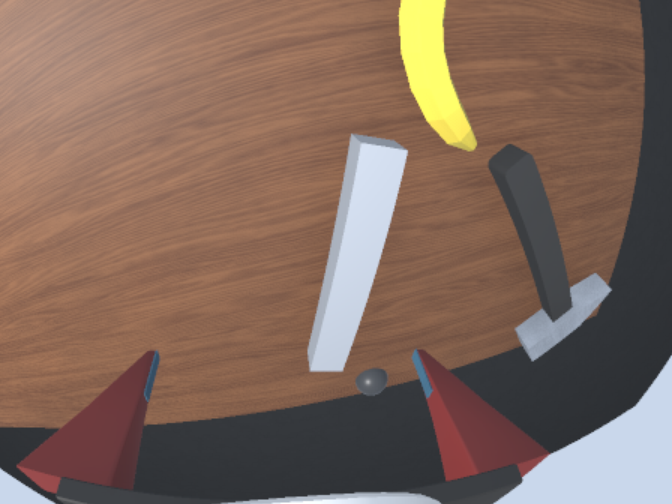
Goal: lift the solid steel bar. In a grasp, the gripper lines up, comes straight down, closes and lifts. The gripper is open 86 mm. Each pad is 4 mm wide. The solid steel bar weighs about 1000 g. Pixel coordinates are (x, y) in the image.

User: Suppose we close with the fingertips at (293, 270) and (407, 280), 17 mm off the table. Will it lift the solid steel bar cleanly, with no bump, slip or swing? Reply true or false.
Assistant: true
